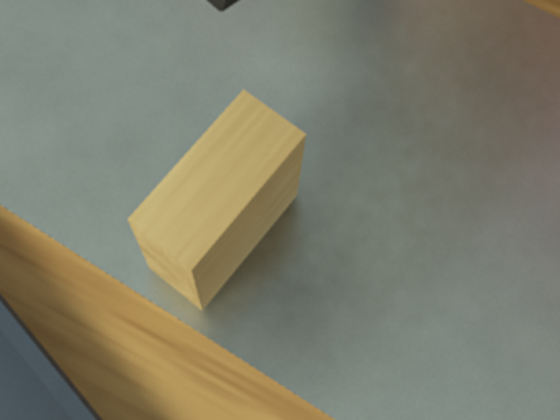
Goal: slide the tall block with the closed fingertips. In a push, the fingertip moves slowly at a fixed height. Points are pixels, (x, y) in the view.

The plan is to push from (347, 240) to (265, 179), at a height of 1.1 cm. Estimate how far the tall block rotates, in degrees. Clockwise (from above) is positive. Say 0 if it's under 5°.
-29

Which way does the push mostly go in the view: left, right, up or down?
left
